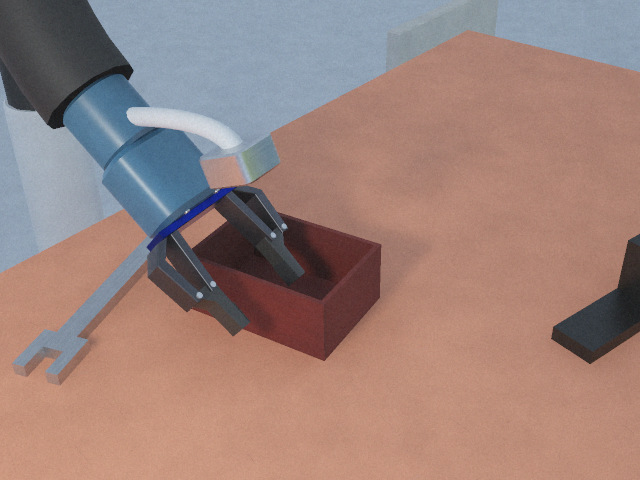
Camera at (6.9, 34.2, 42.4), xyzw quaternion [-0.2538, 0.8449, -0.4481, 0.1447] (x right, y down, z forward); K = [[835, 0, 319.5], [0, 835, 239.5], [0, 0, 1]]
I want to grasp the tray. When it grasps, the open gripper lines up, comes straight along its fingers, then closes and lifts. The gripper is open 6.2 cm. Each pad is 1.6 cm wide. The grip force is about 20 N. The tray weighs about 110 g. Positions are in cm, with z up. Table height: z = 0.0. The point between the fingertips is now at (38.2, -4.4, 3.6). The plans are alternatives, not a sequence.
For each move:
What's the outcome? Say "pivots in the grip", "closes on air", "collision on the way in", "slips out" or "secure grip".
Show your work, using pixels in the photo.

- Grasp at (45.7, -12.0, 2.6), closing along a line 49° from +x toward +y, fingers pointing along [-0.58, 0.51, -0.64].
Open fingertips: (218, 243) and (289, 231)
Their height above the table: 2.6 cm
Way in: clear.
The fingers overlap it by 1.9 cm from their tips.
They meet a corner or a slope.
That's too steep for friction to hold.
Answer: slips out

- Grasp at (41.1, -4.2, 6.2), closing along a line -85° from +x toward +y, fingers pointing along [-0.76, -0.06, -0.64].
Open fingertips: (212, 285) and (258, 243)
Their height above the table: 6.2 cm
Way in: clear.
Between the pads: nothing. They close 0.4 cm to the side of it.
Answer: closes on air
